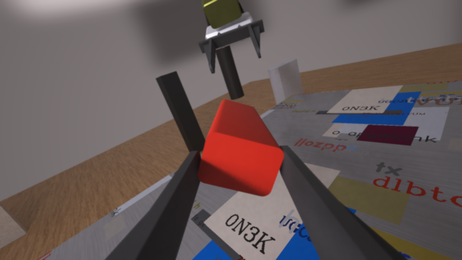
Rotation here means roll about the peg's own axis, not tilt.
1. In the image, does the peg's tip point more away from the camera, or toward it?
away

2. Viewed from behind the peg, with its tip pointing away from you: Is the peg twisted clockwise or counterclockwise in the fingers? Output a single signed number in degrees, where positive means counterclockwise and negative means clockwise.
-19

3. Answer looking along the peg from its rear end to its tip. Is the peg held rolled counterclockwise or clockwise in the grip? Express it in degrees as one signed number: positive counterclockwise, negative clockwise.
-19
